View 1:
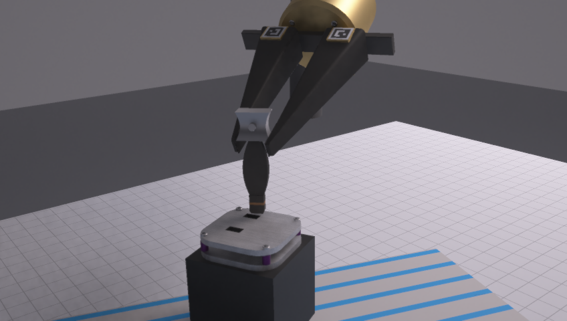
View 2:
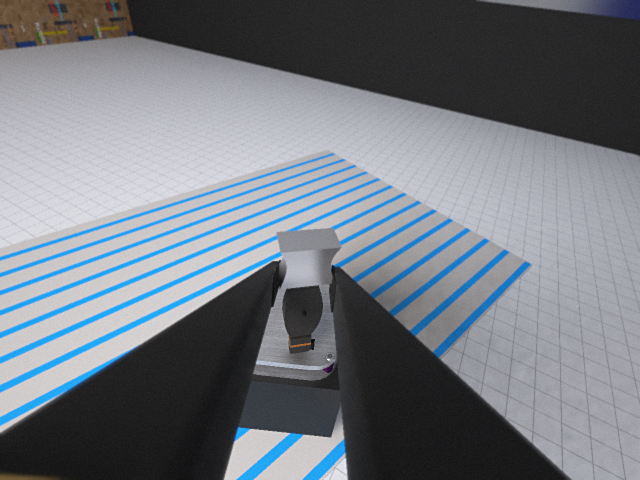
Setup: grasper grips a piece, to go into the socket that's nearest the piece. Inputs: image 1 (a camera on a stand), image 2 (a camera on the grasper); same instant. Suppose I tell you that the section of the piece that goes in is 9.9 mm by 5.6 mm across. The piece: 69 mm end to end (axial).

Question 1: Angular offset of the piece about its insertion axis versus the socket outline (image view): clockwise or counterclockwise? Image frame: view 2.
counterclockwise
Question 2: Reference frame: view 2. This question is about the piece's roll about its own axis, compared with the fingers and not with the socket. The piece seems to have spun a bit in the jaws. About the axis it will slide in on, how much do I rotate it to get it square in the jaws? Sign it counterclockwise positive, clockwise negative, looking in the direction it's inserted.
-15°
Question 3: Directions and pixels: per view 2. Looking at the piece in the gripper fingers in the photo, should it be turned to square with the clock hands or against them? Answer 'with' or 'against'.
with
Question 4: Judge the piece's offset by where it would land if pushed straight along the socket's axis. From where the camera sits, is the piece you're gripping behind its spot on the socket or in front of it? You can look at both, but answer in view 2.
In front
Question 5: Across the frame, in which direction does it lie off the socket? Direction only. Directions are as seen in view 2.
left
